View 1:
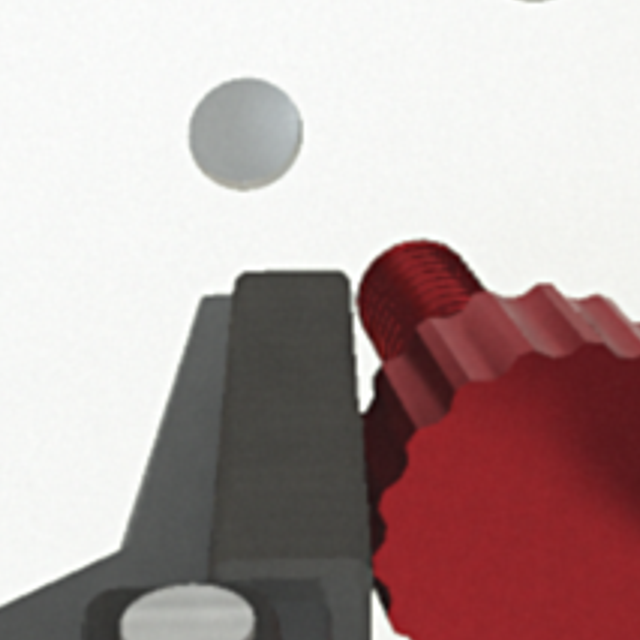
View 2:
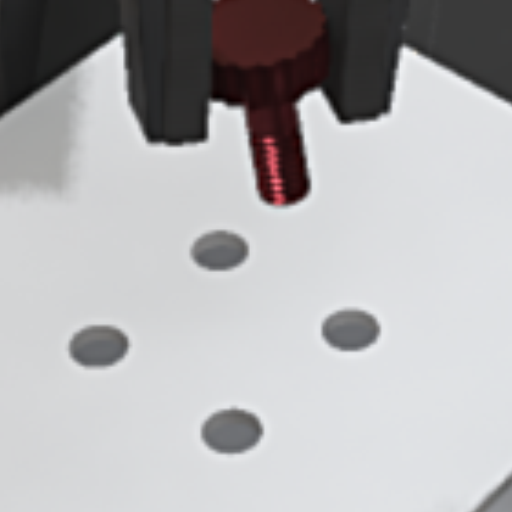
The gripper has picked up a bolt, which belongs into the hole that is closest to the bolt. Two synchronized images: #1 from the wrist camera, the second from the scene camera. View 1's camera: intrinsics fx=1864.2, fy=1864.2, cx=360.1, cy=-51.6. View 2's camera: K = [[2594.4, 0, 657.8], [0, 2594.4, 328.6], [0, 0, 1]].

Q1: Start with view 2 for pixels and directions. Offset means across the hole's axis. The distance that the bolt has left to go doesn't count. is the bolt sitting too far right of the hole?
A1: no

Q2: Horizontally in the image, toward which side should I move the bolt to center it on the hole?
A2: The right.

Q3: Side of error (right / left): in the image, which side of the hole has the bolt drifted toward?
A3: Left

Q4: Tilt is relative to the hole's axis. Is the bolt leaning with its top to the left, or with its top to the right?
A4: Top to the left

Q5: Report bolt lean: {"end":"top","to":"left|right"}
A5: {"end":"top","to":"left"}

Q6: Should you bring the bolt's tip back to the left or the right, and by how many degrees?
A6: The left, 5.4°

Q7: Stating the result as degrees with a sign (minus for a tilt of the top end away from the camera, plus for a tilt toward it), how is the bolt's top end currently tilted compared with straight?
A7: -2.9°

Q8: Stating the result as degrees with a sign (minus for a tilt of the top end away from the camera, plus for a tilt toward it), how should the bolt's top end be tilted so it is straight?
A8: +2.9°

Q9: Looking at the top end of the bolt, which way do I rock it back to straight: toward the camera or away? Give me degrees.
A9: Toward the camera, 2.9°

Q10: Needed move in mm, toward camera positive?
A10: 2.0 mm

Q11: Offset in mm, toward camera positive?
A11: -2.0 mm
